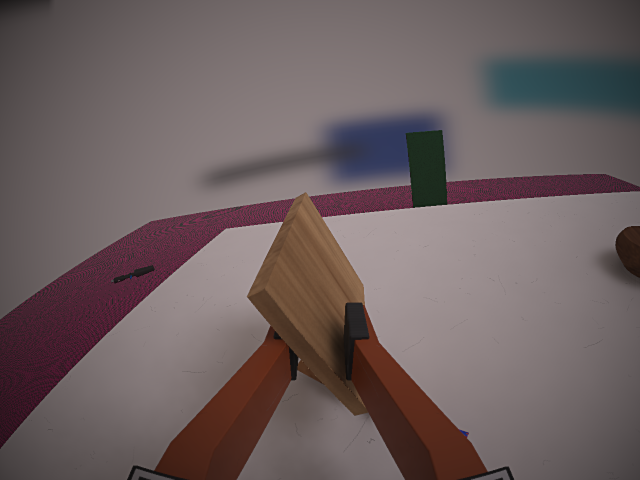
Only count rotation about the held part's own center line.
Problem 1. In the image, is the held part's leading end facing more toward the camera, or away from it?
away

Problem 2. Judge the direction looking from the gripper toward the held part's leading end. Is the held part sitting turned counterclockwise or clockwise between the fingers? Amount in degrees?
counterclockwise, 31°

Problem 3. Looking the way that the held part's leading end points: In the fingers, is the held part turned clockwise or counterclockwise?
counterclockwise

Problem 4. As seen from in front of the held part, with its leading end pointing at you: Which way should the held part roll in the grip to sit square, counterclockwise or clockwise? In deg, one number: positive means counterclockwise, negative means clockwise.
31
